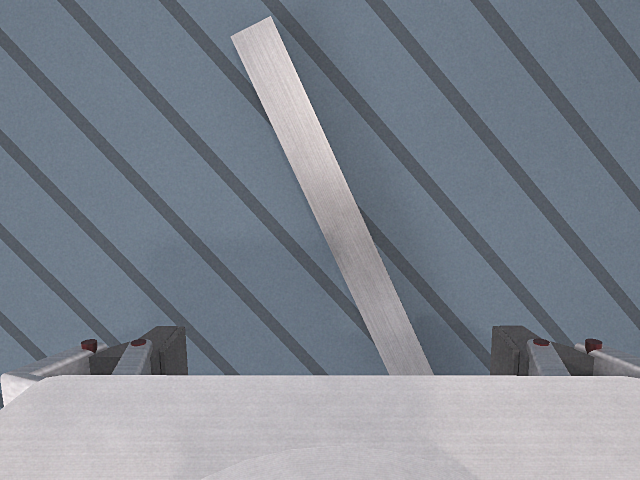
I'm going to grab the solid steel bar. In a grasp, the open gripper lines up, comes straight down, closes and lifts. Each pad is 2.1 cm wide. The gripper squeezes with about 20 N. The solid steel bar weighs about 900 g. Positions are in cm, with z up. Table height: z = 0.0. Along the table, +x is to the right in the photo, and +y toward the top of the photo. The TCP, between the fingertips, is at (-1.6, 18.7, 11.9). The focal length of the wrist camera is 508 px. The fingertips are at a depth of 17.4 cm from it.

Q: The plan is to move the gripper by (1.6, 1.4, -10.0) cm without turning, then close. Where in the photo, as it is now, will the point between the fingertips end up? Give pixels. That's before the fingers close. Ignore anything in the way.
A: (366, 254)

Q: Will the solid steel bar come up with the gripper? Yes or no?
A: No
